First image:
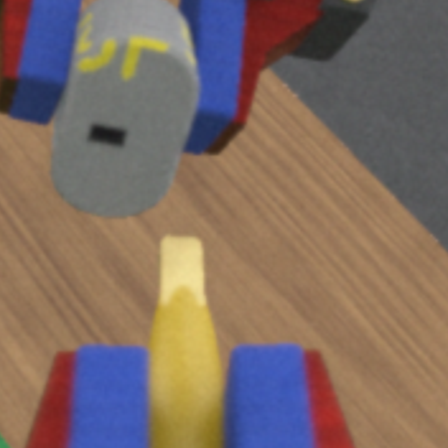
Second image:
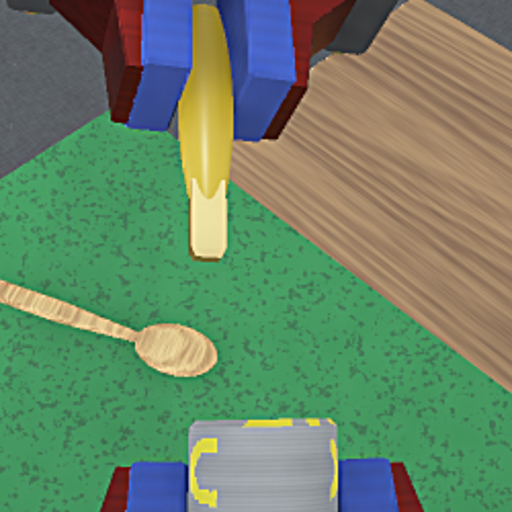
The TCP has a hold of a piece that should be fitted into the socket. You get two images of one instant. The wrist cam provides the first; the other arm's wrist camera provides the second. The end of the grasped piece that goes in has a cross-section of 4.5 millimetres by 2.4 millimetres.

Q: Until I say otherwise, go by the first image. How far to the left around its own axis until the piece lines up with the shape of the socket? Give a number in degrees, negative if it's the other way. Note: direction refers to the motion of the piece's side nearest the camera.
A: -11
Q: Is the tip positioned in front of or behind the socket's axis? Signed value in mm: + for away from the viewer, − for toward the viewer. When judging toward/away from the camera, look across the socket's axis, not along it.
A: 3.2
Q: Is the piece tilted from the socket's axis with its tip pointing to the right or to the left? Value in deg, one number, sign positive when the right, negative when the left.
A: 3
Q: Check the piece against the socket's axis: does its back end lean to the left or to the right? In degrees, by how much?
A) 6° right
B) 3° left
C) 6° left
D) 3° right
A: B
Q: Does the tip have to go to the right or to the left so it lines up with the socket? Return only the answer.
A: Left
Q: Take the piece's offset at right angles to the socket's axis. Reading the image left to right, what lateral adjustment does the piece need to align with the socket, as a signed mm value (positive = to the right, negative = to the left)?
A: -7.8 mm
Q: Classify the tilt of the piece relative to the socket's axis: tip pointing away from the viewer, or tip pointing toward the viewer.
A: Toward
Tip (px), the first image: x=180, y=241
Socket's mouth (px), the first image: x=107, y=135
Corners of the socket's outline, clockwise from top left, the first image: x=91, y=122, x=128, y=130, x=122, y=147, x=86, y=140
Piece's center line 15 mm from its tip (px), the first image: x=183, y=343
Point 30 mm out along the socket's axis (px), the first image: x=109, y=277
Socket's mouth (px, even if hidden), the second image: x=277, y=421
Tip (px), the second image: x=207, y=259
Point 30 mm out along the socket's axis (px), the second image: x=273, y=181
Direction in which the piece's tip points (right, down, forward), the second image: [-0.03, 0.83, -0.56]
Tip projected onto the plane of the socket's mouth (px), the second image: x=206, y=422
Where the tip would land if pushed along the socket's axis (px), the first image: x=169, y=151
